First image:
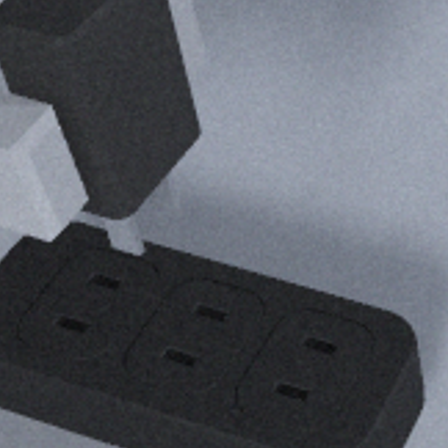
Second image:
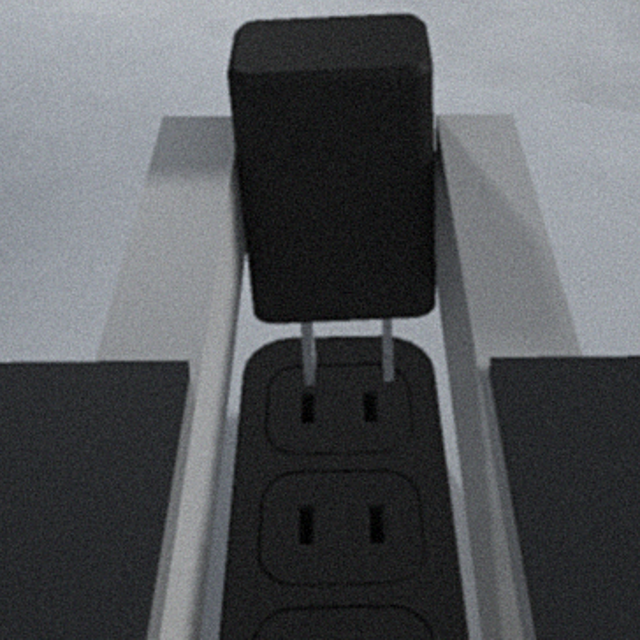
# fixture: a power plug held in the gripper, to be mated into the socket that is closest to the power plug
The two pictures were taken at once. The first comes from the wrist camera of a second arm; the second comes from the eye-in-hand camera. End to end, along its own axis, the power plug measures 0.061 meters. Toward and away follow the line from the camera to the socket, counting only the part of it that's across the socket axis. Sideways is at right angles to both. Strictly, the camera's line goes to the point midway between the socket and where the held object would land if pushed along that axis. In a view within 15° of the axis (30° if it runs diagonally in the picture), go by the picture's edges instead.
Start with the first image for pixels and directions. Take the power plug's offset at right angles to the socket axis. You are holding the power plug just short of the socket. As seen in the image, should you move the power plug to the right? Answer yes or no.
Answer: Yes
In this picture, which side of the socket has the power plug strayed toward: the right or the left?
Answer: It has strayed toward the left.
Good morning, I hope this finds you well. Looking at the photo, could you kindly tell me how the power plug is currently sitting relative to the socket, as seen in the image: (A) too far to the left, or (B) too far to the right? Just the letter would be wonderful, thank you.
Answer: A
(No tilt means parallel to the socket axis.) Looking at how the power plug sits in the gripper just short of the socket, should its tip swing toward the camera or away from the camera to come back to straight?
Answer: Its tip should swing 2° away from the camera.
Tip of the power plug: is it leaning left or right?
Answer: Left.
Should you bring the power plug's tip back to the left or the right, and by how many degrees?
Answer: The right, 2°
